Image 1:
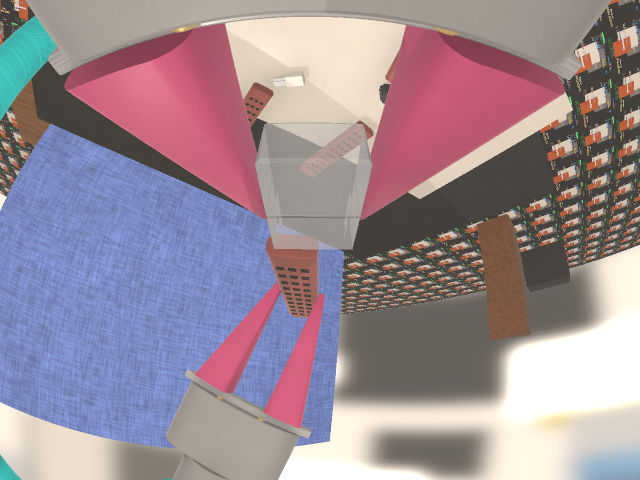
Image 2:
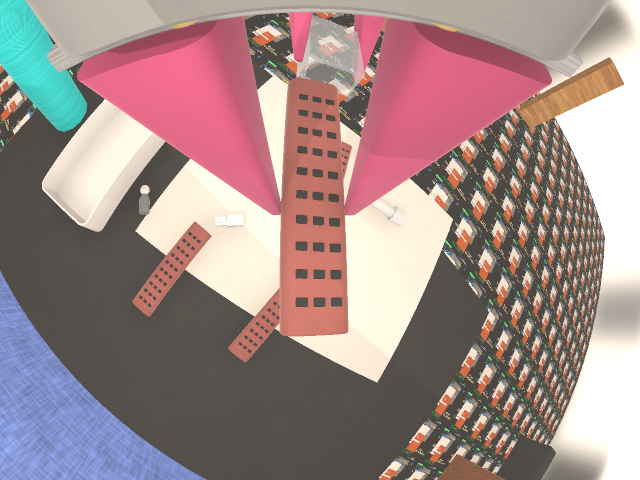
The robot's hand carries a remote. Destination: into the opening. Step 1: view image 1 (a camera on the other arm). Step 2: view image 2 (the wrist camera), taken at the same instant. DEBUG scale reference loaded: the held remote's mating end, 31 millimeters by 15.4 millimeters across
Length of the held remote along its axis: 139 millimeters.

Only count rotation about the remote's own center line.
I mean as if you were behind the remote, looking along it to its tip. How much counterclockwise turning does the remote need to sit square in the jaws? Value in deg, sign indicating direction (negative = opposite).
+17
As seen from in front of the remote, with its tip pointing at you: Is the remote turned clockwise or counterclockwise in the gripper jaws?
Counterclockwise
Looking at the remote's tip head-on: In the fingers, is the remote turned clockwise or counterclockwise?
Counterclockwise
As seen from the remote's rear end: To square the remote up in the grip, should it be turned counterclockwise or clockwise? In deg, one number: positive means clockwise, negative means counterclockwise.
-17
